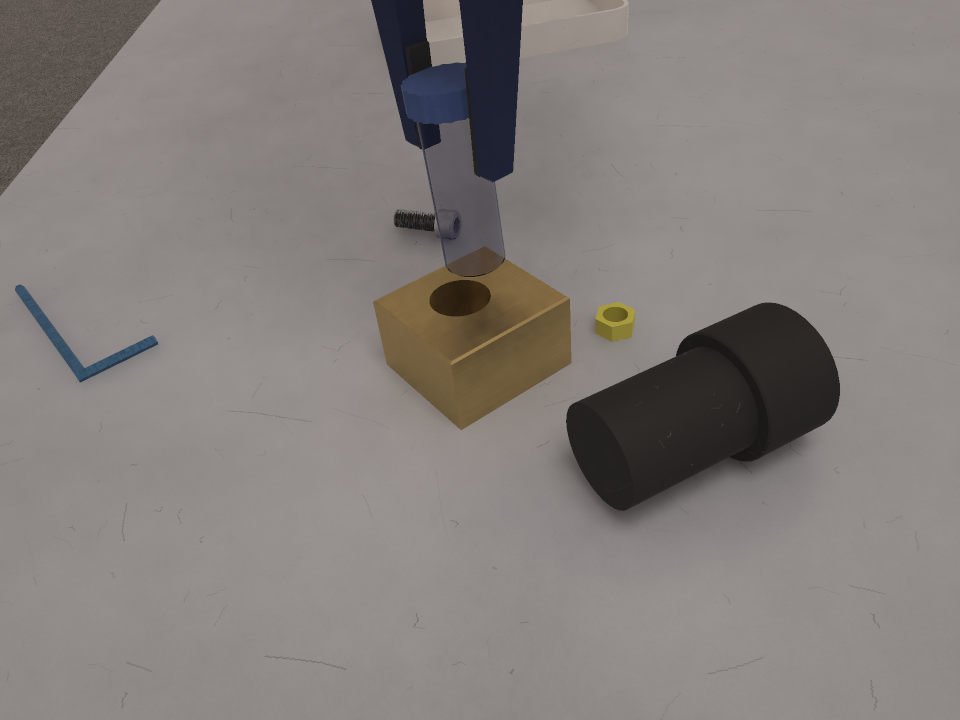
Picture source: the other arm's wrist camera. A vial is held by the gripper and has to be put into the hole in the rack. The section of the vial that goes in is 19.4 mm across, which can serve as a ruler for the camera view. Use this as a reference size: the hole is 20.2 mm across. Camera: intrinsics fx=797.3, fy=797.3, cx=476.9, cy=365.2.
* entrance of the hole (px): (460, 297)
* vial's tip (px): (475, 261)
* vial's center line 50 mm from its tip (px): (449, 109)
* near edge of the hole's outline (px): (461, 316)
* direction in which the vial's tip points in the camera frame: [0.14, 0.77, 0.62]
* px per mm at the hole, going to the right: 3.1
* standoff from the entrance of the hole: 11.5 mm
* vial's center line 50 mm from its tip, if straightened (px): (458, 110)
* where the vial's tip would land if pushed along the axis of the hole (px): (479, 291)
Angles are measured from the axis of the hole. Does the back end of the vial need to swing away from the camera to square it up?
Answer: No
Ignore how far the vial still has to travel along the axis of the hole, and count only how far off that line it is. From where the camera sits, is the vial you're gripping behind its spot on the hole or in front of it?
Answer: Behind
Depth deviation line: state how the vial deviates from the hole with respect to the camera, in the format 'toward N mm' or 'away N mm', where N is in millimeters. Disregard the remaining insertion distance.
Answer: away 2.3 mm
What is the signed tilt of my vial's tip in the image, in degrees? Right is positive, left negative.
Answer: 2.7°
